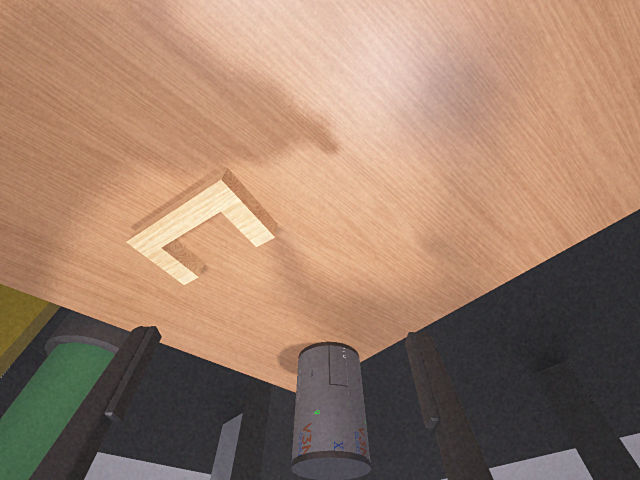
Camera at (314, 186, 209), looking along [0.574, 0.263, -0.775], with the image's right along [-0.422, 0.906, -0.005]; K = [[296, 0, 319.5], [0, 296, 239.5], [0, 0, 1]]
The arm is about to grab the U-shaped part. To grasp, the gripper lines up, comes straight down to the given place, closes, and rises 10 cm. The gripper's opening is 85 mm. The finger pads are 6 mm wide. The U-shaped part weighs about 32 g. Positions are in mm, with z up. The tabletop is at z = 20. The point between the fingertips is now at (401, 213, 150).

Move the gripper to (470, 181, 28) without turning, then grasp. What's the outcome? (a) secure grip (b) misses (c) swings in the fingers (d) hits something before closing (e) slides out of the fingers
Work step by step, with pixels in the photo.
Open fingertips: (174, 230) and (284, 233)
Their height above the table: 8 mm
Way in: a finger hits the U-shaped part at (167, 240).
Answer: d

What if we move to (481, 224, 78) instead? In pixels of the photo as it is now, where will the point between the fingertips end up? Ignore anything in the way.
(268, 308)

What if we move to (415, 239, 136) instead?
(332, 337)
